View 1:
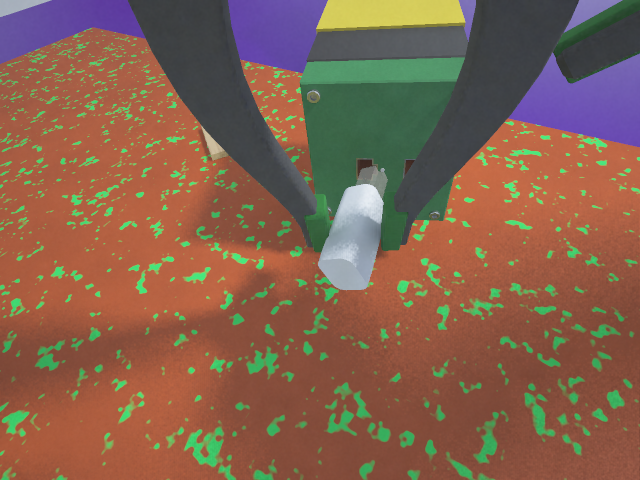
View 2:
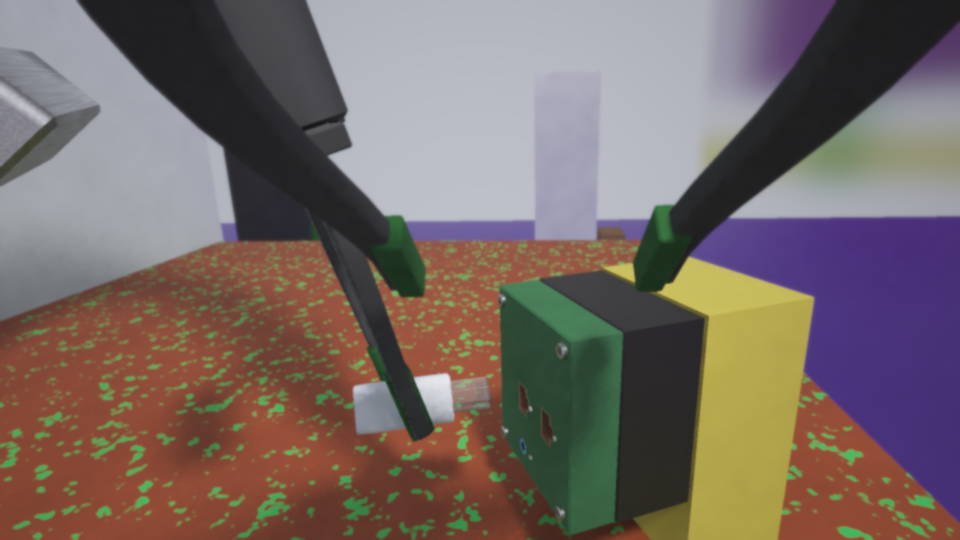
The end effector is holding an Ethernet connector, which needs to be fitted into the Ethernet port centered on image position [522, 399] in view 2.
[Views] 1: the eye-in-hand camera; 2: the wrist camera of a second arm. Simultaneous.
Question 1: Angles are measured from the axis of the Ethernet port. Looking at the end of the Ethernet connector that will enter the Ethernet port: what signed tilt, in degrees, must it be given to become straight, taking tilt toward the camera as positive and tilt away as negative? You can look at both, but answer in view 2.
-8.3°
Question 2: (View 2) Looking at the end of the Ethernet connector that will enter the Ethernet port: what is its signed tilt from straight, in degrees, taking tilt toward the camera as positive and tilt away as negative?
8.3°
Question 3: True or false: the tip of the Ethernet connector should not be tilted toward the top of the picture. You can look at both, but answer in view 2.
False
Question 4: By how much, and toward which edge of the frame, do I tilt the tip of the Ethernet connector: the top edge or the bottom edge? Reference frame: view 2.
3.5° toward the top edge
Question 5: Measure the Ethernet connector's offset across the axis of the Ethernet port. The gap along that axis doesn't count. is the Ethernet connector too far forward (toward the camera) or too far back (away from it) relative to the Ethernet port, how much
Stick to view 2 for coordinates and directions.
too far forward, 9.3 mm
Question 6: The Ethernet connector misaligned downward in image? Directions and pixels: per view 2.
No
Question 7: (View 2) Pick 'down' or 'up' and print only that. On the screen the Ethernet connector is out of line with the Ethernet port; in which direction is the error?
up
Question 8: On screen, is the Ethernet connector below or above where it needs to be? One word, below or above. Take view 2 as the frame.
above
